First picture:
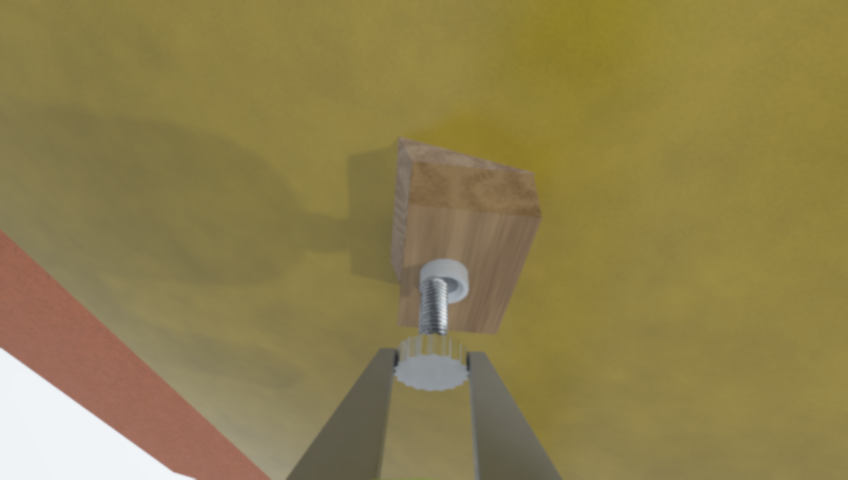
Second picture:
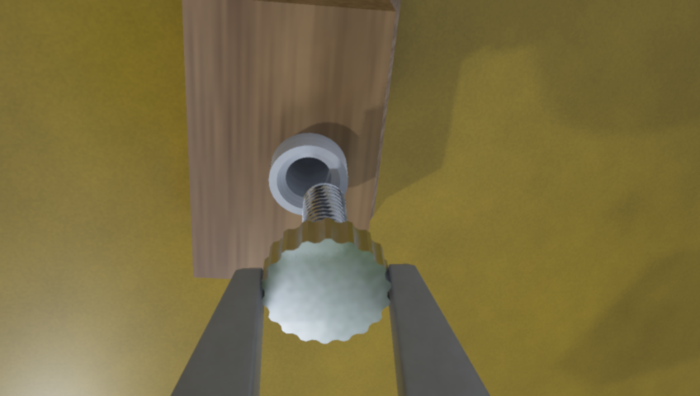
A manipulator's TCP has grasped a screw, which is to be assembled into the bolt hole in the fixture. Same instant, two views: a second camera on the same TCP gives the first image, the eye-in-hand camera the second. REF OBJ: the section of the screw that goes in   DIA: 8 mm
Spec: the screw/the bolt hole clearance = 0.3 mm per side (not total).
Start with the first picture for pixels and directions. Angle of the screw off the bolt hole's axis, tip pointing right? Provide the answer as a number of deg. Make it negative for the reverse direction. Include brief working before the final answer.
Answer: Tip at (434, 286)
20 mm back along its center line: (432, 345)
If it were straight, that would be at (432, 345)
The difference has a component of 0.0 px left
At about 3.78 px/mm, that's 0.0 / 3.78 = 0.0 mm
Its rear end leans asin(0.0 / 20) = 0° that way
=> 0
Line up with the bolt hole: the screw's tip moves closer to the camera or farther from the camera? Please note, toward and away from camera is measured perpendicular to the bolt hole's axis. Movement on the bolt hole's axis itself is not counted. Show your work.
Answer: The first picture: tip at (434, 286), bolt hole at (444, 289)
The second picture: tip at (324, 200), bolt hole at (308, 181)
Let g be the gap along the axis, d the offset away from the first picture's camera, and s the offset to the right in the first picture
s ≈ -2.8 mm
In the first picture it looks -0.9 mm out along the axis: 0.79 g + 0.62 d + 0.01 s = -0.9
In the second picture it looks 3.4 mm out along the axis: 0.46 g - 0.88 d + 0.06 s = 3.4
Solving: g = 1.5 mm, d = -3.3 mm
=> farther
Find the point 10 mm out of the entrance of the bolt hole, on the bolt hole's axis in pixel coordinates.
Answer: (443, 316)
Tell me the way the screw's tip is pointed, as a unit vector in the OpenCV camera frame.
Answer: [0.03, -0.73, 0.69]
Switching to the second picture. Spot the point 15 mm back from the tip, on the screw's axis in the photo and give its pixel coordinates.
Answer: (325, 244)
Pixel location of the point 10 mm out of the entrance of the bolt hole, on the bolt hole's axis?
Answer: (307, 208)
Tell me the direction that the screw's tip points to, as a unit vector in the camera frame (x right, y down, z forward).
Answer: [-0.04, -0.49, 0.87]
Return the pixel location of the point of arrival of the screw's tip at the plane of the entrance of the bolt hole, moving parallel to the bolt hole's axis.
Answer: (324, 196)
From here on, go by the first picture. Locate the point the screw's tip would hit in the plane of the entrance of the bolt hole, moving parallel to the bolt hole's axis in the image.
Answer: (434, 282)
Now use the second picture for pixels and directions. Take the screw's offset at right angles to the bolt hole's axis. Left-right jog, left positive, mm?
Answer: 2.9 mm
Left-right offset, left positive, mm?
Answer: -2.9 mm
